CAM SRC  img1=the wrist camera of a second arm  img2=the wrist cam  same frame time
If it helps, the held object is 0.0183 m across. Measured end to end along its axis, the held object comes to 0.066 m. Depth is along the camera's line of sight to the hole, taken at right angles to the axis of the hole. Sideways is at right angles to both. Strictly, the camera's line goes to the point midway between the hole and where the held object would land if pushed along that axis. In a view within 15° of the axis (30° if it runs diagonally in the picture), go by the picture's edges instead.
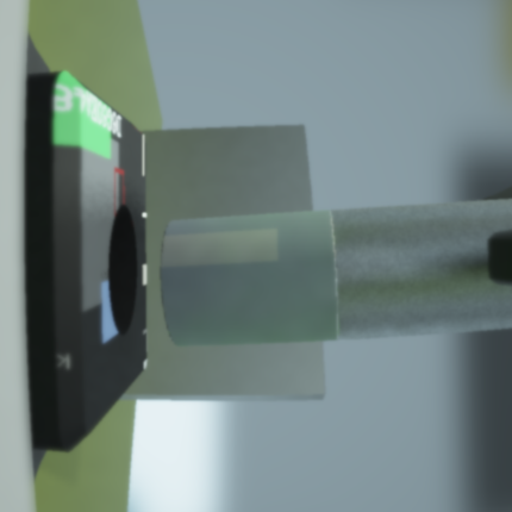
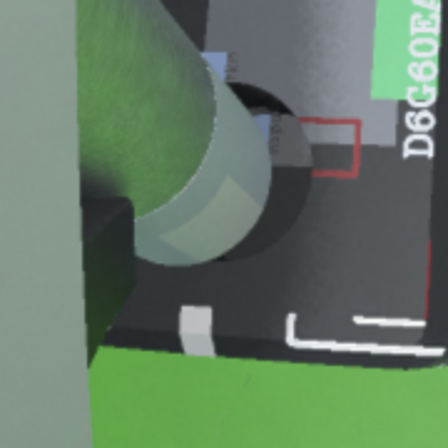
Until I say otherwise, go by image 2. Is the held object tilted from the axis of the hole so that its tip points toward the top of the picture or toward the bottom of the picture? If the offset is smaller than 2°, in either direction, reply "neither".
Down
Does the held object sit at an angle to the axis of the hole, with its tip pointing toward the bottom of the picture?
Yes
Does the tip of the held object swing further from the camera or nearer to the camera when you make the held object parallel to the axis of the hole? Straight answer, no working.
Nearer
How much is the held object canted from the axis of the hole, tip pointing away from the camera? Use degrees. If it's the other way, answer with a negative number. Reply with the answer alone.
2
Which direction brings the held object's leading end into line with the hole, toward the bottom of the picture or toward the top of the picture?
Up
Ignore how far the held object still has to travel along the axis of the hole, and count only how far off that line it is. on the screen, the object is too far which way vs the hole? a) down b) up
a
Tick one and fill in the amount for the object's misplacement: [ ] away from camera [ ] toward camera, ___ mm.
Away from camera, 1.4 mm
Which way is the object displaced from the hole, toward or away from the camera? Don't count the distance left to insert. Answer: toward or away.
away
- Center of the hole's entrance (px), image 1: (124, 269)
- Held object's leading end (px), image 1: (174, 283)
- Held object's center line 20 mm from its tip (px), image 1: (313, 276)
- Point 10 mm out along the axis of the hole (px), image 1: (192, 270)
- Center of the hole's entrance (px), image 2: (223, 170)
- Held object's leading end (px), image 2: (181, 175)
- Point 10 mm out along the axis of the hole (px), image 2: (193, 156)
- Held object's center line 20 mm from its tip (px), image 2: (120, 124)
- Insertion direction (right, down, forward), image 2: [0.15, 0.24, 0.96]
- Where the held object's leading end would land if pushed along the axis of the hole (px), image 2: (204, 184)
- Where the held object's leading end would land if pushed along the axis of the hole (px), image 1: (126, 283)
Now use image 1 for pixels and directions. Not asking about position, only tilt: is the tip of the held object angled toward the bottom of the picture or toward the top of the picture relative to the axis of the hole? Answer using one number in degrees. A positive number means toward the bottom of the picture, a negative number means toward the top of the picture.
3
